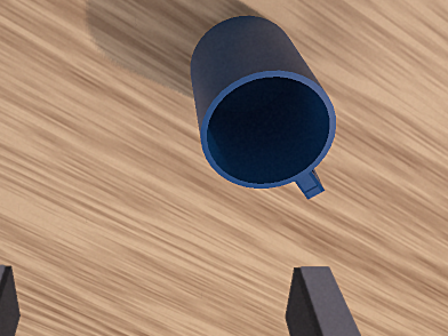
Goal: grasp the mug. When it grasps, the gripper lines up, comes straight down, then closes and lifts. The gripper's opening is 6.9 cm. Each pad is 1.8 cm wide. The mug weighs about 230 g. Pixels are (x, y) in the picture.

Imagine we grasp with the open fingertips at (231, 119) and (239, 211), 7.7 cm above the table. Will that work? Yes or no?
Yes
